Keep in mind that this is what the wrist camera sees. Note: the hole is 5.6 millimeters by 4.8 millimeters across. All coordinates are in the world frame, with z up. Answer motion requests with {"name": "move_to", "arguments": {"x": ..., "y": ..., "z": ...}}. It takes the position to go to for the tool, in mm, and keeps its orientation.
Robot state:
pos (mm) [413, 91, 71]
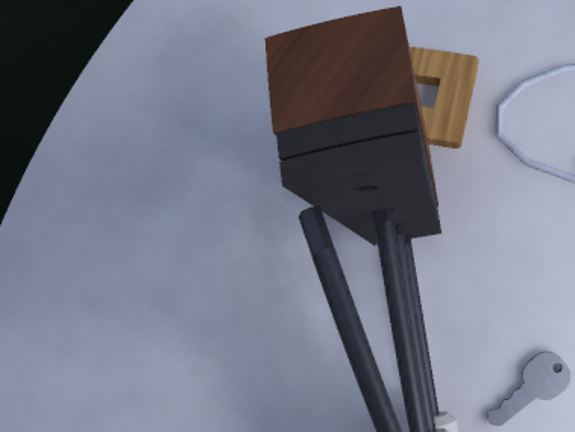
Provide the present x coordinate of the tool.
413 mm
